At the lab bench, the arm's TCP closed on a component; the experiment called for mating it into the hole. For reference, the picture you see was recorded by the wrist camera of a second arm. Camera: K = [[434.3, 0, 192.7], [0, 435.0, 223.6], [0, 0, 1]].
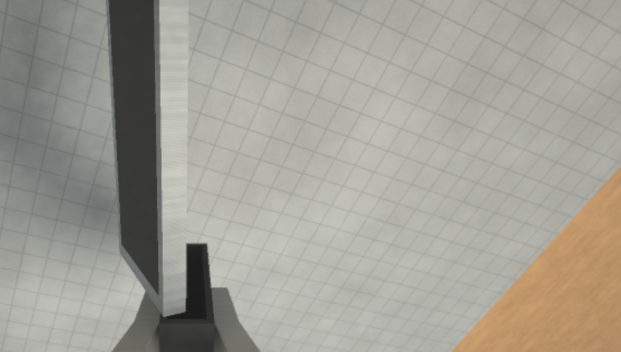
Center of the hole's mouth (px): (187, 276)
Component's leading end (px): (148, 278)
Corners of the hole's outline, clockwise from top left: (173, 245), (202, 245), (206, 319), (167, 319)
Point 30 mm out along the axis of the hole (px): (188, 193)
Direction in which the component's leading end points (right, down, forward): [-0.01, 0.93, 0.37]
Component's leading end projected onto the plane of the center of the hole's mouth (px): (148, 279)
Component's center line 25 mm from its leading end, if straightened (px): (146, 209)

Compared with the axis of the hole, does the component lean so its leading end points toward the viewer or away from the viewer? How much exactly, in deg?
0 degrees

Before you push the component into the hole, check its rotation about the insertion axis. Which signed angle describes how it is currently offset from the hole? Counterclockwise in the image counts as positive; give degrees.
+24°

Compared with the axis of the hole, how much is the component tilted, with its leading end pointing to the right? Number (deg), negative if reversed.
0
